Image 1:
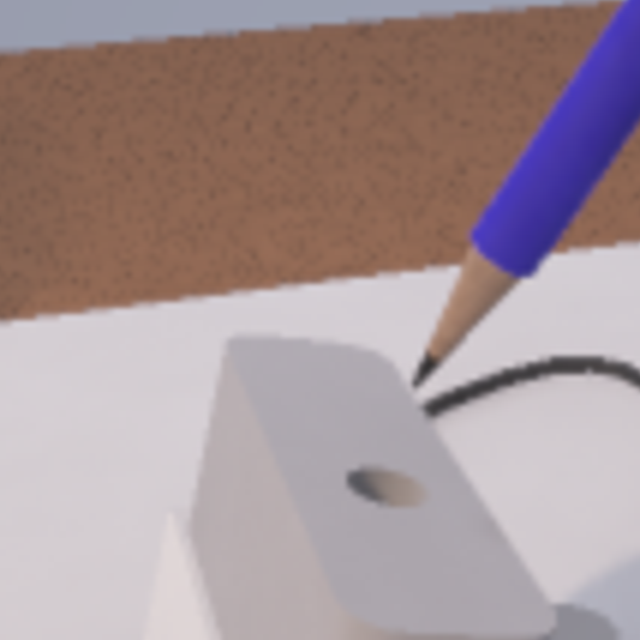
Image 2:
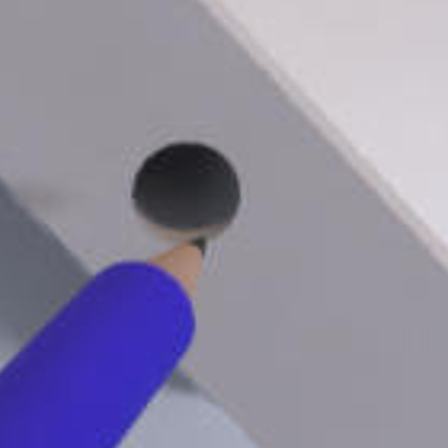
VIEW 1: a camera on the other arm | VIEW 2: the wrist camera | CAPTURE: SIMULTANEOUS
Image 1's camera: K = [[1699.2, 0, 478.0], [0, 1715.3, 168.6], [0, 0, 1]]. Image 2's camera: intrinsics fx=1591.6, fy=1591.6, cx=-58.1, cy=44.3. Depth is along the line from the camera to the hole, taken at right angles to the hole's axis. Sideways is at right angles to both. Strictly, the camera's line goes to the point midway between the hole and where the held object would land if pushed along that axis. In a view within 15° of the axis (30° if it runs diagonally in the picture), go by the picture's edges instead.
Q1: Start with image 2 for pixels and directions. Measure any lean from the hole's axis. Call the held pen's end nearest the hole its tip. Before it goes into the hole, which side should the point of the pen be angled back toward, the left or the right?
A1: It should be angled back toward the left.
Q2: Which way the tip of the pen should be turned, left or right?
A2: It should be turned to the left.
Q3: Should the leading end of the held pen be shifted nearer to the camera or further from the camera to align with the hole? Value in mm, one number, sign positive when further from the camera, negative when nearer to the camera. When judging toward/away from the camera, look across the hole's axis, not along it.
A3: -0.7
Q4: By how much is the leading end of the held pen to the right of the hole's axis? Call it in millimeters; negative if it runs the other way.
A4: -0.4
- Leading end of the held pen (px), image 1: [414, 386]
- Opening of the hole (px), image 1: [388, 487]
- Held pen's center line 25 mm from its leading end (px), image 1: [507, 247]
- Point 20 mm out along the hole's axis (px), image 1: [418, 355]
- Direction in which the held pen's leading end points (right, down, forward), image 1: [-0.52, 0.79, 0.33]
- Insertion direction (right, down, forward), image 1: [-0.22, 0.95, 0.22]
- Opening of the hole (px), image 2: [186, 194]
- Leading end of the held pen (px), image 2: [202, 241]
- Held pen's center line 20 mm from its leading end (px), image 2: [149, 303]
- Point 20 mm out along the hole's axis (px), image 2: [208, 248]
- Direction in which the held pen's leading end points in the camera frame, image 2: [0.39, -0.17, 0.91]
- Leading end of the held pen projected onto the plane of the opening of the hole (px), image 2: [185, 201]
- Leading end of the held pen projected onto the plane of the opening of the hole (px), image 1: [391, 485]
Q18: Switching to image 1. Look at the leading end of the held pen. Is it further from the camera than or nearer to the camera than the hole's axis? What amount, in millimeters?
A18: 0.7 mm further
